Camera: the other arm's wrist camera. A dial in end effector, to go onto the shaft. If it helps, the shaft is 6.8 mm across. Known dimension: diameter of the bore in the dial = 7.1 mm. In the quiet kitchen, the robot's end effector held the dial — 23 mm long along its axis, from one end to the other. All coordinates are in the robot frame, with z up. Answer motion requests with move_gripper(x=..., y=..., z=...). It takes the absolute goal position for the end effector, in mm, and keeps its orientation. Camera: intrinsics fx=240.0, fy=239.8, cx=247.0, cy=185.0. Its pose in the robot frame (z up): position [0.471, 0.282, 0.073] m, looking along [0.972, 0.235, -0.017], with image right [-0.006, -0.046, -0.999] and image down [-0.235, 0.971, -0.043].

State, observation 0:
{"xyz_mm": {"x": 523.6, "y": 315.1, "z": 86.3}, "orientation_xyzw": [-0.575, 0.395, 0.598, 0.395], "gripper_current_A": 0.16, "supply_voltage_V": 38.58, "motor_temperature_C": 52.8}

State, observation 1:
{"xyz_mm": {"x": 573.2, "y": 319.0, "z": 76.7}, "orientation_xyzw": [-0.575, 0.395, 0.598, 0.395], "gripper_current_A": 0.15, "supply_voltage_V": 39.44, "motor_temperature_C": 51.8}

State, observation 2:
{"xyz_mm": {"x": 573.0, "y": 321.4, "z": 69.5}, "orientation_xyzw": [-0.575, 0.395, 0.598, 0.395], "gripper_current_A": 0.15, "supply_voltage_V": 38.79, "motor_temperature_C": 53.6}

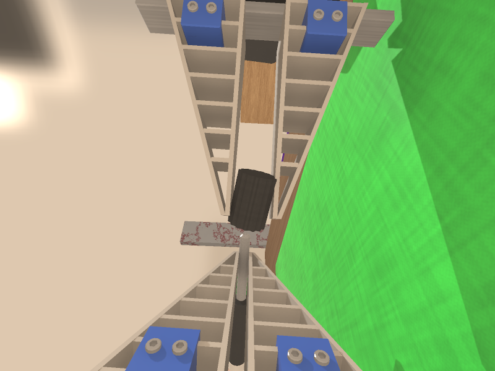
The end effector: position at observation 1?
{"x": 573.2, "y": 319.0, "z": 76.7}
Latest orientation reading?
[-0.575, 0.395, 0.598, 0.395]
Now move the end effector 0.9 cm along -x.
move_gripper(x=564.0, y=321.4, z=69.5)
